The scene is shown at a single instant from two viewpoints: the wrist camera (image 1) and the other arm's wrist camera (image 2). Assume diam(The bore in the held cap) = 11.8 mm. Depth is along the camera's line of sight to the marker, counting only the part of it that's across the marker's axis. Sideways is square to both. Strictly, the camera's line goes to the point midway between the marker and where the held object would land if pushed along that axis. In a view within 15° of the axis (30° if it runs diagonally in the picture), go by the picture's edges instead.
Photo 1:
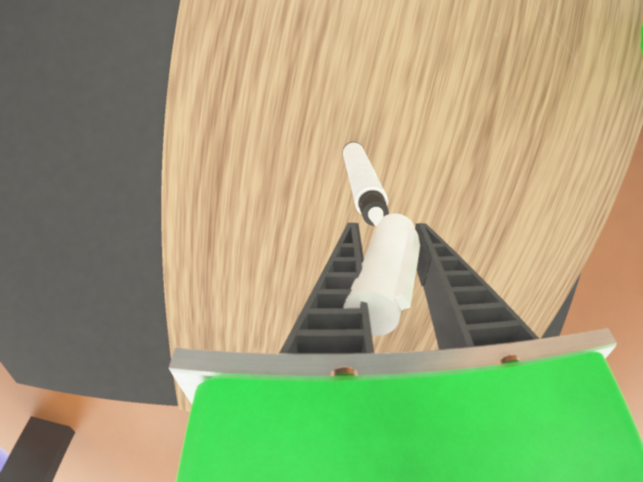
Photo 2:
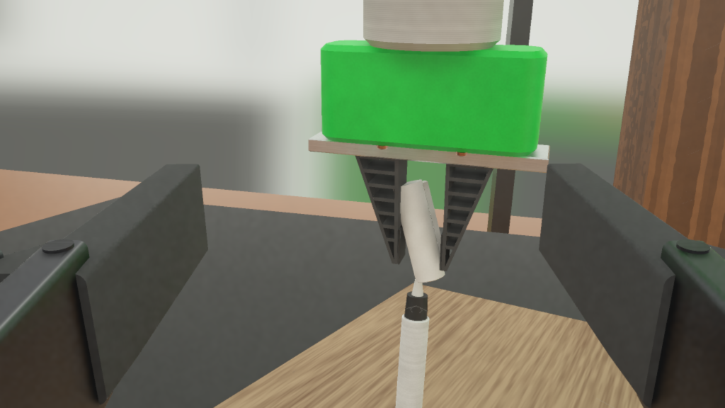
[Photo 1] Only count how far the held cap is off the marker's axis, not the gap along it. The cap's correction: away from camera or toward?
Toward the camera.

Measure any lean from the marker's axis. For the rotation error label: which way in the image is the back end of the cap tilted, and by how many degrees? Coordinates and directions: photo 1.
Left, 17°

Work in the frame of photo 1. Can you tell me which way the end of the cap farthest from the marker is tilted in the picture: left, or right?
Left

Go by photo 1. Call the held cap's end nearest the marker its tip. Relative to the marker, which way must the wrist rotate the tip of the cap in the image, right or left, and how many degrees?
Left, 17 degrees

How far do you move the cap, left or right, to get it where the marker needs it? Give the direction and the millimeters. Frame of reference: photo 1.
5 mm left

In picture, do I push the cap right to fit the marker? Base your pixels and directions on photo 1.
No

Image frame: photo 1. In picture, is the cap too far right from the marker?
Yes
